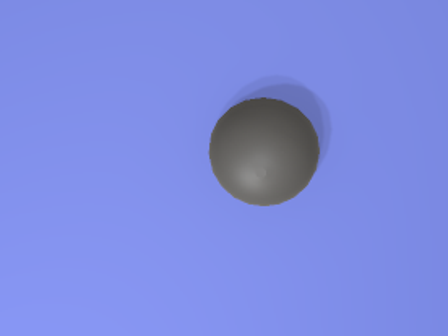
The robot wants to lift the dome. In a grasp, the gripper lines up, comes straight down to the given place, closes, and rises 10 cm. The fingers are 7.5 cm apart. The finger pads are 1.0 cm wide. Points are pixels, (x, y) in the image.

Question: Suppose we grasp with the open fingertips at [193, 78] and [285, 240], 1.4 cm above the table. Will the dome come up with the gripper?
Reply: No
